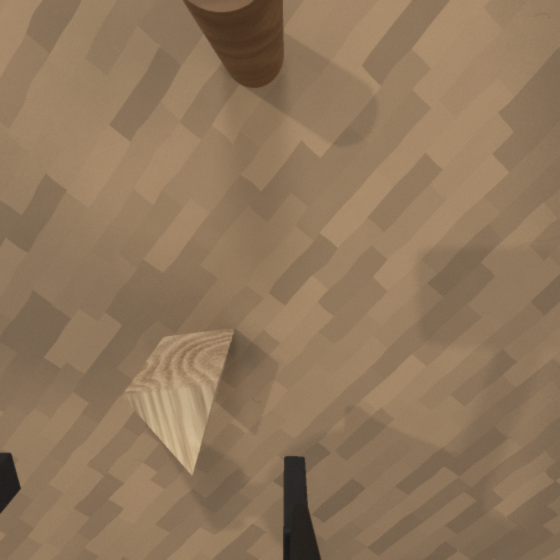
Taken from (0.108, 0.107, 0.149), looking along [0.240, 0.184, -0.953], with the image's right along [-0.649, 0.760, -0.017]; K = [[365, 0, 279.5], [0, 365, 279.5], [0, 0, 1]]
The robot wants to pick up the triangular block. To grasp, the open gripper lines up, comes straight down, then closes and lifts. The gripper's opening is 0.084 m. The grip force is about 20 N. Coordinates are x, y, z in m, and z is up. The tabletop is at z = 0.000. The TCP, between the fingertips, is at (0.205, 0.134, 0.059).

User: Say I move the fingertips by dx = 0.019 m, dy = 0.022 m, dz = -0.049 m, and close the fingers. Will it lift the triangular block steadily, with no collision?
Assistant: No
